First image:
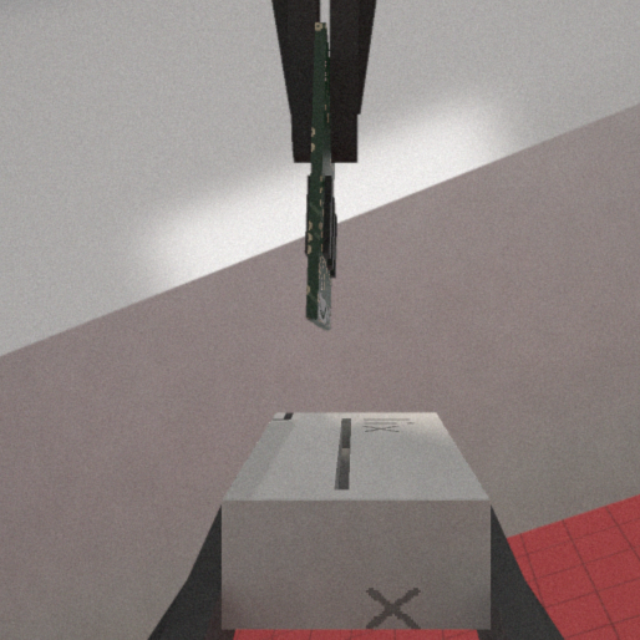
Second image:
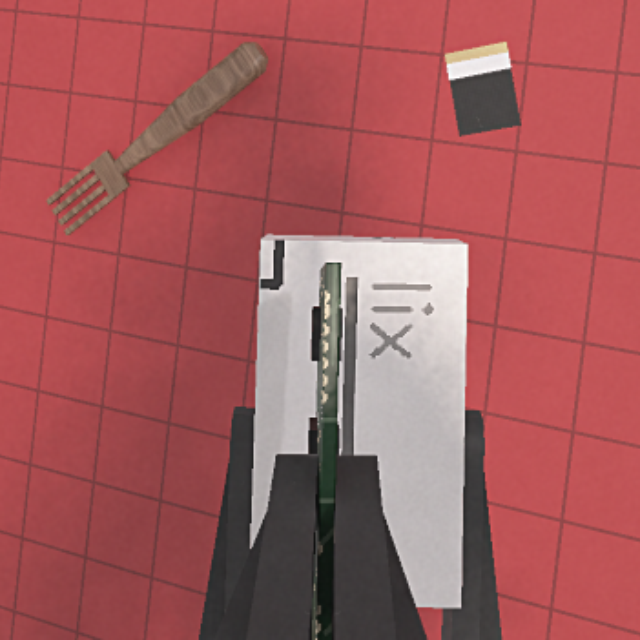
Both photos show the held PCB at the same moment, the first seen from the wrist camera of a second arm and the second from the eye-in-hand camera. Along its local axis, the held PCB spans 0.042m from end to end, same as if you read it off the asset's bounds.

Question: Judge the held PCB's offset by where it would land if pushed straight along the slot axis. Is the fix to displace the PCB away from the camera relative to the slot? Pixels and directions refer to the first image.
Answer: No
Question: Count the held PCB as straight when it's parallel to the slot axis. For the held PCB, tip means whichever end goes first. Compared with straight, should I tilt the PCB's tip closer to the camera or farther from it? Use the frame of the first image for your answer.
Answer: Farther from the camera.
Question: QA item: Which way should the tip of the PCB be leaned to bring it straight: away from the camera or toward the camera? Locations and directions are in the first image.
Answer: The tip should be leaned 6° away from the camera.
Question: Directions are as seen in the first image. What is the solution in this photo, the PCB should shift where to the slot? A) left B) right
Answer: B
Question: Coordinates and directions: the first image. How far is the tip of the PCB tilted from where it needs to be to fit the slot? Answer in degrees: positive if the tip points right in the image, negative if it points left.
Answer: -2°
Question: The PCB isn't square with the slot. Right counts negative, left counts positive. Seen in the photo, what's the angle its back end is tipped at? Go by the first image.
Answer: -2°
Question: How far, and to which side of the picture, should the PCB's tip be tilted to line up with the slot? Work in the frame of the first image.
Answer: 2° to the right
